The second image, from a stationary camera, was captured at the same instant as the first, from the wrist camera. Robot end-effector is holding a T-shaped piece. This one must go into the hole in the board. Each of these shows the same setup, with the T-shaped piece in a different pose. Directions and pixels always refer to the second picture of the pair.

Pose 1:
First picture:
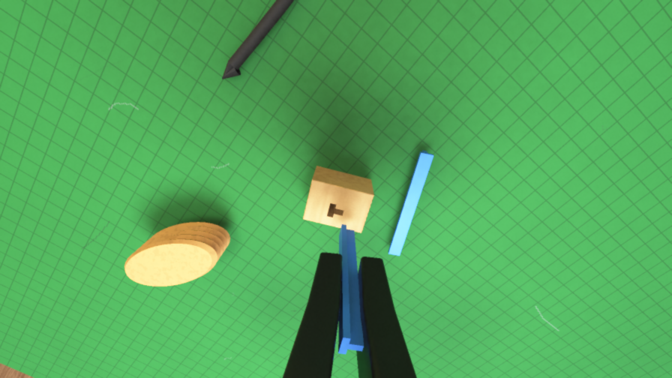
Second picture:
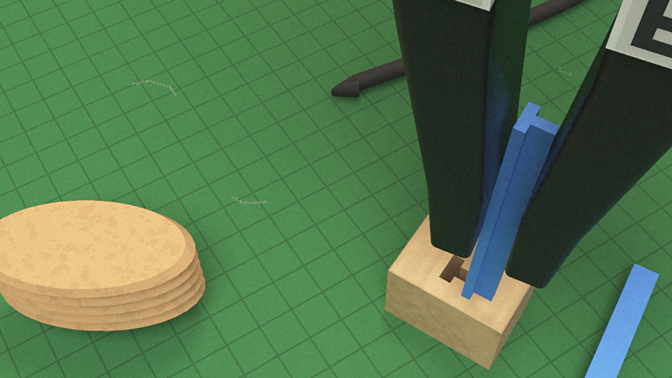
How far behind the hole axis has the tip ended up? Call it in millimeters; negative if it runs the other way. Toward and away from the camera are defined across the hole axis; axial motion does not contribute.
-8
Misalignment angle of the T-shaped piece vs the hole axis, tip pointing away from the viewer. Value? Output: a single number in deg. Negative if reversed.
+1.2
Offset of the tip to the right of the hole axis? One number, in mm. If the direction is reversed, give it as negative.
+6
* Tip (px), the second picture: (480, 291)
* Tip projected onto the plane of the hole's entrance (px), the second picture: (476, 304)

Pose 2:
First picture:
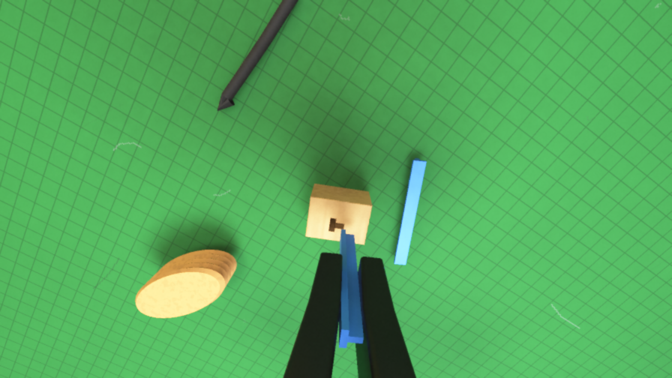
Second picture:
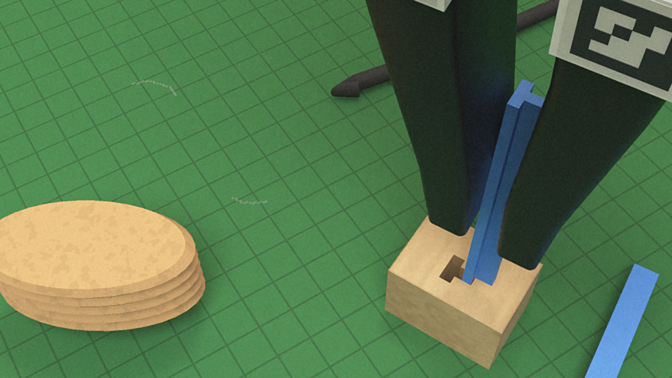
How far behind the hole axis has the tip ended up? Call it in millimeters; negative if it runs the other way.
-3
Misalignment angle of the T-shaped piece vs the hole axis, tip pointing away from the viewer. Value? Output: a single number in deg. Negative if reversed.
+0.1
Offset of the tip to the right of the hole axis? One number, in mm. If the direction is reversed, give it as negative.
+5
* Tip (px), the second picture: (480, 276)
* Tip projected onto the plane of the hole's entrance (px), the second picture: (477, 289)

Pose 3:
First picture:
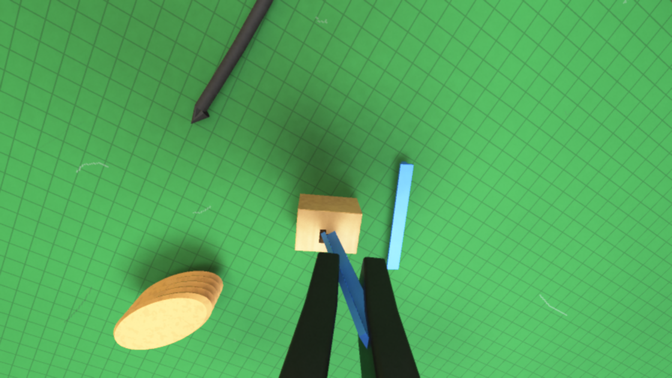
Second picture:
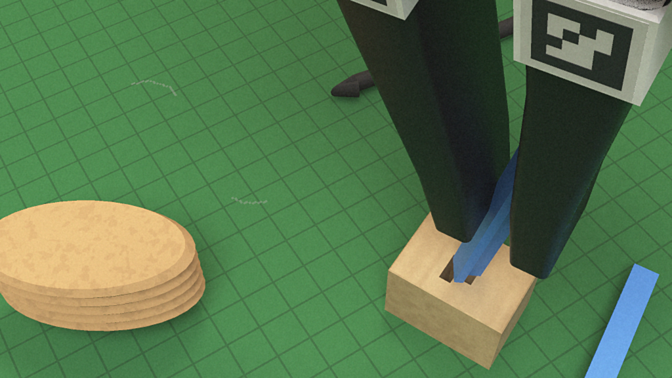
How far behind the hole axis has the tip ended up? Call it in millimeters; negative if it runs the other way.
+1
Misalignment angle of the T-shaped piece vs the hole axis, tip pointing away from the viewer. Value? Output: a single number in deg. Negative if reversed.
+2.3
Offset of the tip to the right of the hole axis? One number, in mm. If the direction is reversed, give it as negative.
+2
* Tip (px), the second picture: (466, 270)
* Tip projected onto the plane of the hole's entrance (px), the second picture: (466, 272)

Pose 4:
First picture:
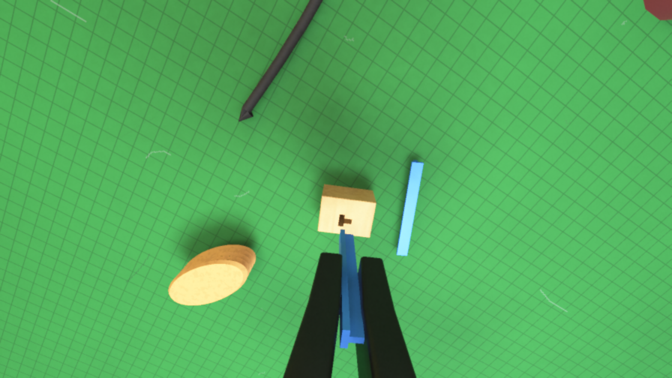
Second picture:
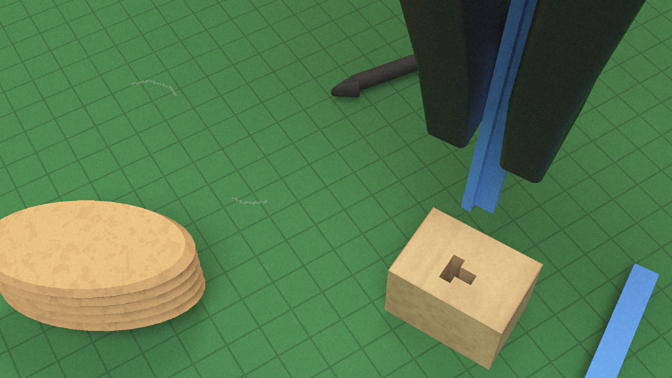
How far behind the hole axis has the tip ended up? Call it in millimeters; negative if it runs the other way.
+4
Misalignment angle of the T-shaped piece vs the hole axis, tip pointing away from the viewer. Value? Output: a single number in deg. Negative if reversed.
+0.3
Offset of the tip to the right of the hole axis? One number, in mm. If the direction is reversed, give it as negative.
+1
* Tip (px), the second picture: (481, 203)
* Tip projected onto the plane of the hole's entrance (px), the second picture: (467, 261)
